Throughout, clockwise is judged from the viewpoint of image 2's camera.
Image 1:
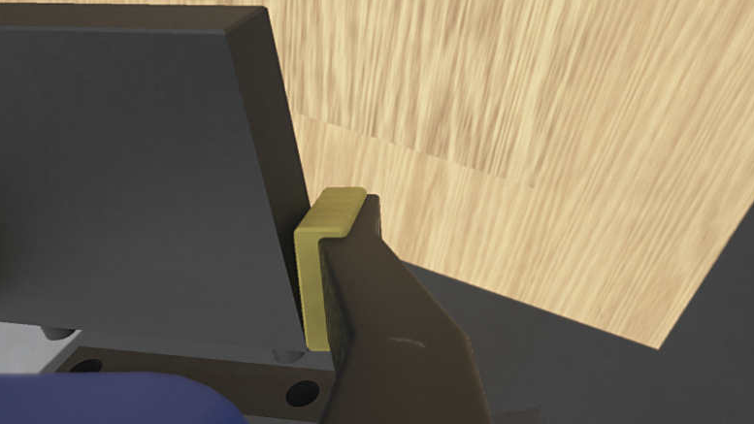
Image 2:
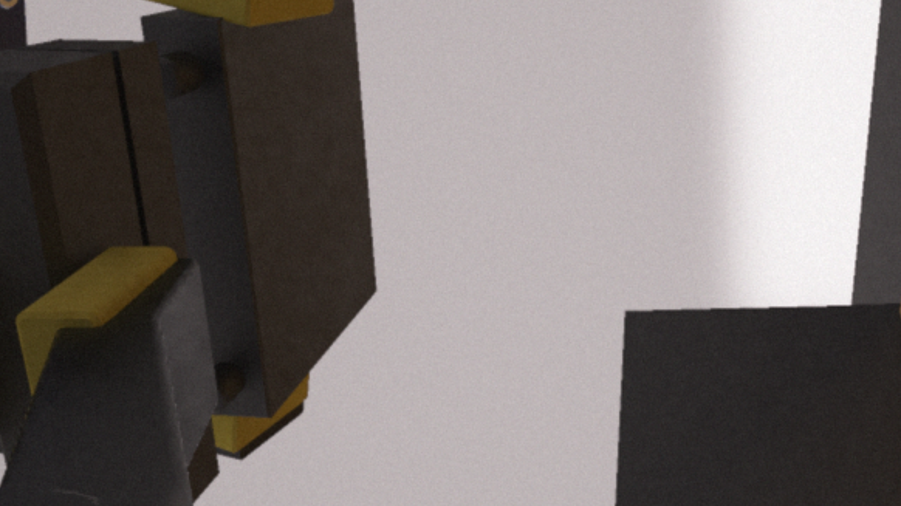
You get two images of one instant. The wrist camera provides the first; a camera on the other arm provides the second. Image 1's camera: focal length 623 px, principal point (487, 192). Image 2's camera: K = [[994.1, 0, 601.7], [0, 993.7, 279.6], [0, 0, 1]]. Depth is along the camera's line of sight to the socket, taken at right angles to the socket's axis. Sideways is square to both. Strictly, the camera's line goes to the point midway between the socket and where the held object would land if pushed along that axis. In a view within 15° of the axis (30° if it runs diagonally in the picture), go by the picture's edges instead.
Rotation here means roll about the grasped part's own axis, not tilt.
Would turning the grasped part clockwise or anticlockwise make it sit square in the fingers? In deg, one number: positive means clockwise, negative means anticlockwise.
10
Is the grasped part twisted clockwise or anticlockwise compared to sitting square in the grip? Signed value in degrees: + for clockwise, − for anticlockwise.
-10
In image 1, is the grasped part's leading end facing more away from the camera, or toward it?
away
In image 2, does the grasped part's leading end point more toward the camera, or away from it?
toward
